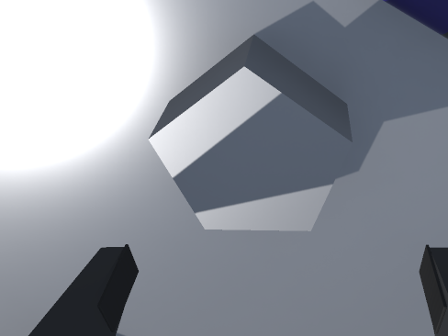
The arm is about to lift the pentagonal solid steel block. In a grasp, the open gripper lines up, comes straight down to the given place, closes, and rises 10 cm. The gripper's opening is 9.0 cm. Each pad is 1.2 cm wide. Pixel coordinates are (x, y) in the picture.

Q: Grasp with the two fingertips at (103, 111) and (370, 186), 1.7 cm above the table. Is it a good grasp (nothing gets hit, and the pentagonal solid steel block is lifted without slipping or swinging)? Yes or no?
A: Yes
